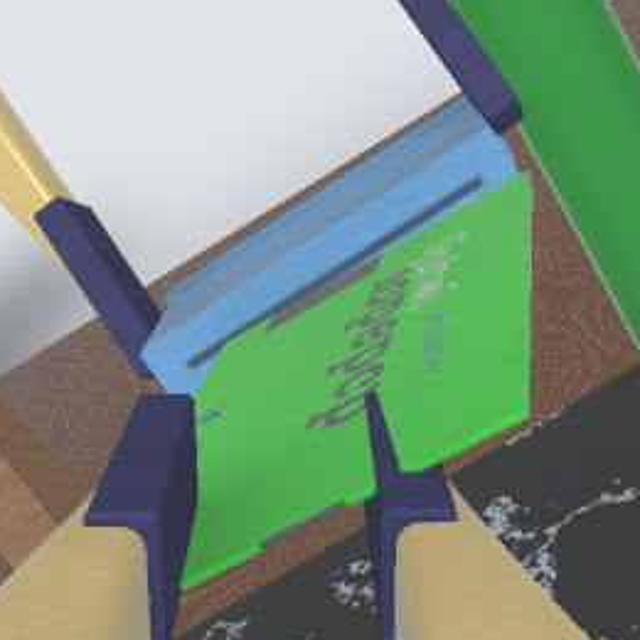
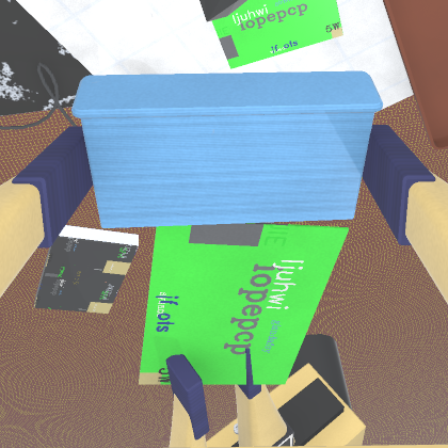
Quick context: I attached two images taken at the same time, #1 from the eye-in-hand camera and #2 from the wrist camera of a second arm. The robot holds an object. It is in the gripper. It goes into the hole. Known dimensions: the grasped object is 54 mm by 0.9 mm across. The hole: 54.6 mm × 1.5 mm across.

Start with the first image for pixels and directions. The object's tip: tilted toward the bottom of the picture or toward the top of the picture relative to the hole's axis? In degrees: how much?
up, 5°
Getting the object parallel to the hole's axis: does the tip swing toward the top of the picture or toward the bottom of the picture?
down
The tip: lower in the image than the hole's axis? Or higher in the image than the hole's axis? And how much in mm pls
higher, 3.9 mm
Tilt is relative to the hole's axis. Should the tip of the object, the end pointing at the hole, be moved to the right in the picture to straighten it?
No
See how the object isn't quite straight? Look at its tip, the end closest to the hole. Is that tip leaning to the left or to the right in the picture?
Right
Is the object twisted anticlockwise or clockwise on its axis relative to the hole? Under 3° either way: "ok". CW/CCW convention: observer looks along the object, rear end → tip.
ok
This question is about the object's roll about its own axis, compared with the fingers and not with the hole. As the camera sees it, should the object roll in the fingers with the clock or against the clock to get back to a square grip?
with the clock
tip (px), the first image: (372, 261)
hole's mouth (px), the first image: (330, 277)
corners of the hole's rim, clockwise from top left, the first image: (189, 361), (473, 180), (478, 188), (195, 368)
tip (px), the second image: (256, 223)
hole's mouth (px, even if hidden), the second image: (228, 207)
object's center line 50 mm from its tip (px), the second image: (228, 327)
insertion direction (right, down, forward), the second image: [0.03, -0.80, -0.60]
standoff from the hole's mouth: 6.7 mm
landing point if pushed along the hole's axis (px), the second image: (256, 205)
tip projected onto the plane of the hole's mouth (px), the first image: (372, 252)
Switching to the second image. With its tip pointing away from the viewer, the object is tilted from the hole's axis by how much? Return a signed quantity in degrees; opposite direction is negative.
0
